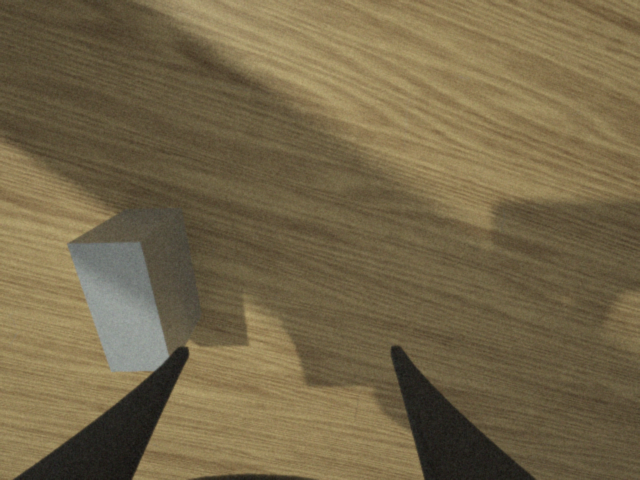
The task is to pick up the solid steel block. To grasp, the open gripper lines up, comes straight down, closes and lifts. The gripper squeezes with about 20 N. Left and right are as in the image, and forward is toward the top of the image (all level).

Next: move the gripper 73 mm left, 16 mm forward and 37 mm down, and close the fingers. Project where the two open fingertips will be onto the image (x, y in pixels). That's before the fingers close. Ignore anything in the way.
(53, 269) and (221, 269)

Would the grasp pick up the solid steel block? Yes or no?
Yes

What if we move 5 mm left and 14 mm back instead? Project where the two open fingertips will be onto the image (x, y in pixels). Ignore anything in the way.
(182, 378) and (376, 377)

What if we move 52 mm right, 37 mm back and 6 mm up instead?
(323, 430) and (509, 429)
